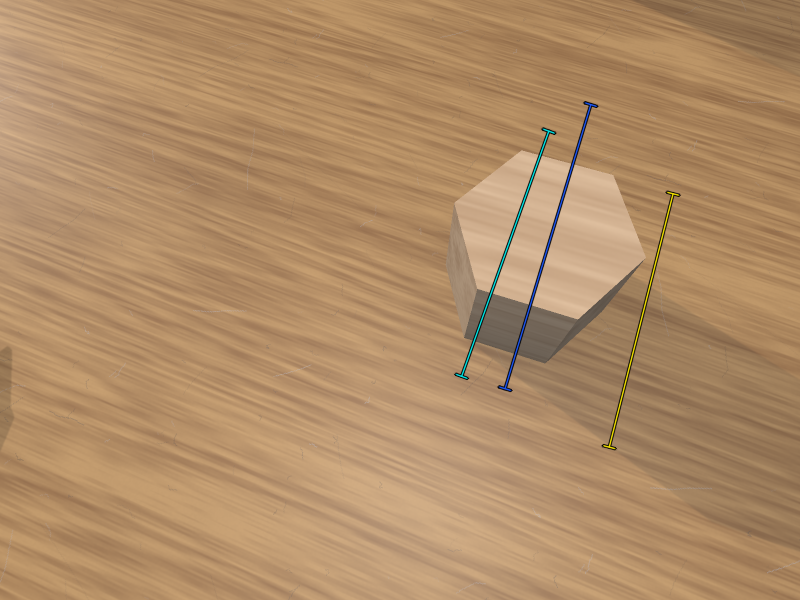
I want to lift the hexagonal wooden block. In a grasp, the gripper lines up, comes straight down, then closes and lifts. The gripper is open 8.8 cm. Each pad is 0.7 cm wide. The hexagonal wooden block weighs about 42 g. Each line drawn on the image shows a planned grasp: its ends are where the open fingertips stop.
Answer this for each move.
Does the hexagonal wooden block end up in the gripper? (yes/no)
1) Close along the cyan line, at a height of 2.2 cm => yes
